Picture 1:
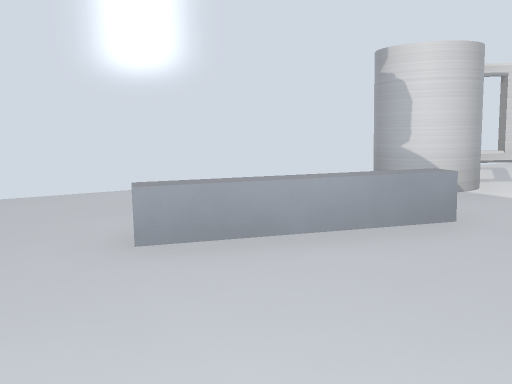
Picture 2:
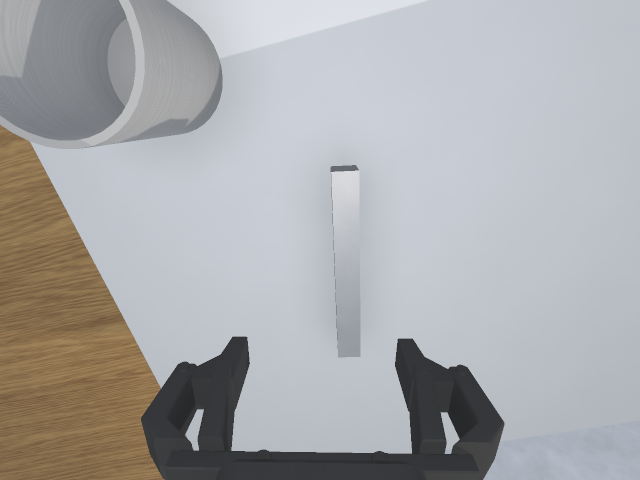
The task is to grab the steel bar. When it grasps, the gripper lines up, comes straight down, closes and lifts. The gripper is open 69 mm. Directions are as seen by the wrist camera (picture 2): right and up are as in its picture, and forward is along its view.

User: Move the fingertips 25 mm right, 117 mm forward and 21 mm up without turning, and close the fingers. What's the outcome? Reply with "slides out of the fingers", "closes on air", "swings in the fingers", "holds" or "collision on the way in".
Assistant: holds

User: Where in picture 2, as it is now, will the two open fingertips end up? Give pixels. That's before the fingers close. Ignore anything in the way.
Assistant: (309, 276) and (393, 277)

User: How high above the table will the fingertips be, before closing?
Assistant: 6 mm
